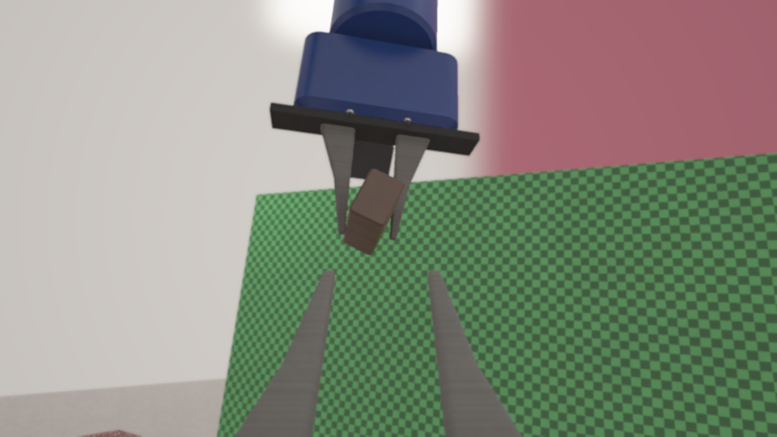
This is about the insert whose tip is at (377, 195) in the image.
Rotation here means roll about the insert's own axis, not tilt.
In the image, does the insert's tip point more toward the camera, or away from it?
toward
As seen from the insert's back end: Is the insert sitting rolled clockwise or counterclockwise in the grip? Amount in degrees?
counterclockwise, 21 degrees
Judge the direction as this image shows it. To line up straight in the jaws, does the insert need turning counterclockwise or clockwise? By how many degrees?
counterclockwise, 21 degrees
